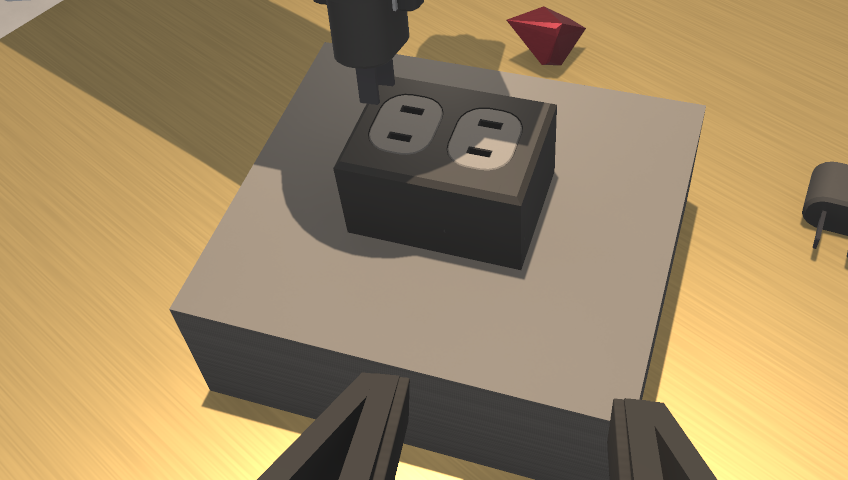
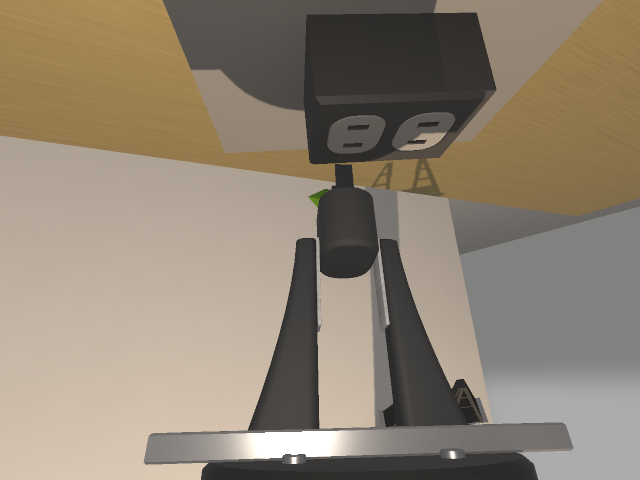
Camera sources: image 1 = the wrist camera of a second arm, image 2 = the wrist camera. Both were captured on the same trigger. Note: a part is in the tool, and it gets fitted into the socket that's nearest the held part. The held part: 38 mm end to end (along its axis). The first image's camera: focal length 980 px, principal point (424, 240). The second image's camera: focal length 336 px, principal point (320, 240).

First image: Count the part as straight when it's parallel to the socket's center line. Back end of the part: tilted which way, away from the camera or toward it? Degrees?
Away from the camera, 15°
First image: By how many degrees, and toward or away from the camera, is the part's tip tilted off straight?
15 degrees, toward the camera.
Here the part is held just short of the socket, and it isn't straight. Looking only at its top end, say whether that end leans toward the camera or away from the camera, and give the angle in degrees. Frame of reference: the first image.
Away from the camera, 15°
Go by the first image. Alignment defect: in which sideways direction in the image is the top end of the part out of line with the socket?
Right
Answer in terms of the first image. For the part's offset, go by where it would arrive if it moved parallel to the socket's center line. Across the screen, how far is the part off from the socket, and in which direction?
7.7 mm to the left
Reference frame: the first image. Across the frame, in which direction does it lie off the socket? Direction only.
left
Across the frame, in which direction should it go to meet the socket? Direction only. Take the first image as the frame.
right
